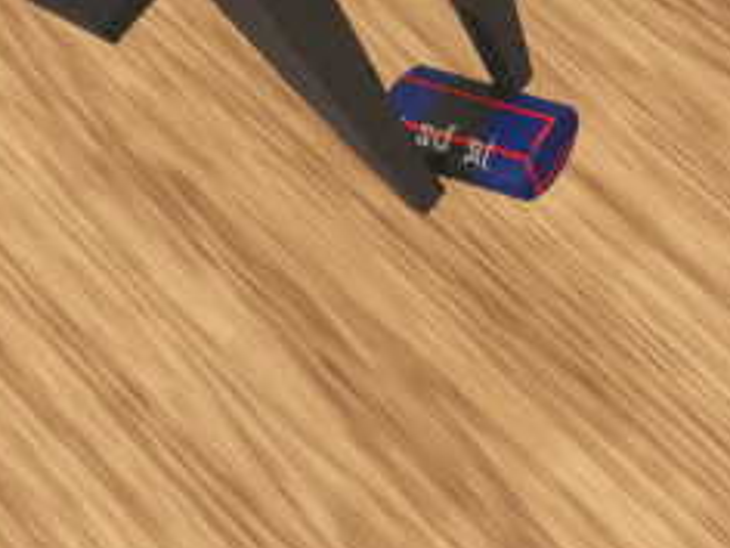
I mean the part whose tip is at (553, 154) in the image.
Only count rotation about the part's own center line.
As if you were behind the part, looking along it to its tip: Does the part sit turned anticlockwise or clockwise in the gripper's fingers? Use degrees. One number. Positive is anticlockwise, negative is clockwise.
9.0

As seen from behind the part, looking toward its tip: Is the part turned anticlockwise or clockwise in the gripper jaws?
Anticlockwise
